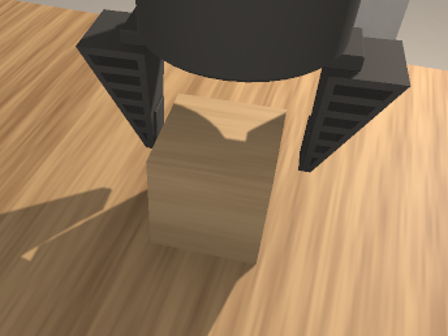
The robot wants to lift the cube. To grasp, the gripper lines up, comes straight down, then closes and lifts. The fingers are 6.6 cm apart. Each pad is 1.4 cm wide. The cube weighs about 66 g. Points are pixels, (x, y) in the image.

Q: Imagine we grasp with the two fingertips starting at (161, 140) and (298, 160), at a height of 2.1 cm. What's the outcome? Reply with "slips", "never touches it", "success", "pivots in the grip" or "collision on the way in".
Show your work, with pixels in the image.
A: Way in: clear.
The fingers overlap it by 2.7 cm from their tips.
Width at the pads: 4.7 cm
Once gripped, the pads press on it head-on.
Weight: about 66 g
Center of mass: (216, 177), 2.3 cm horizontally from the middle of where it's gripped
The pads can hold that.
Answer: success
